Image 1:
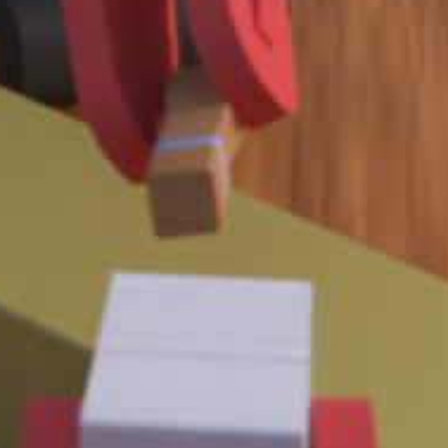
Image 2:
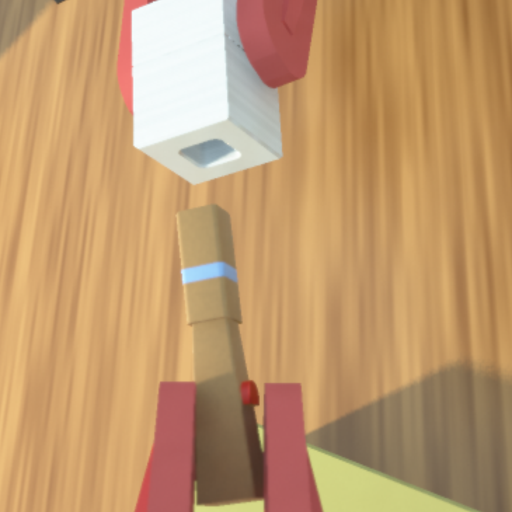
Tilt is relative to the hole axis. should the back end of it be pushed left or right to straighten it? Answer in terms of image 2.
left
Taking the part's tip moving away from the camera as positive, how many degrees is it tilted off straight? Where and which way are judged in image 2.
-6.6°
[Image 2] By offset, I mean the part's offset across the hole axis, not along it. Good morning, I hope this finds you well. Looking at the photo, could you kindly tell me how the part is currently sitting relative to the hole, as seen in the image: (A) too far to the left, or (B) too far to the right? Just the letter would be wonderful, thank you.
A
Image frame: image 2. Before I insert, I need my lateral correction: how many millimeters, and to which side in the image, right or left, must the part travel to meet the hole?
1.3 mm, right
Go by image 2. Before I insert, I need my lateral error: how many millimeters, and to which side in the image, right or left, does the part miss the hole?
1.3 mm, left
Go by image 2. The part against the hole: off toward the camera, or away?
toward the camera
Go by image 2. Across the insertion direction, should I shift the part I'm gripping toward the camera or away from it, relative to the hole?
I should shift it away from the camera.
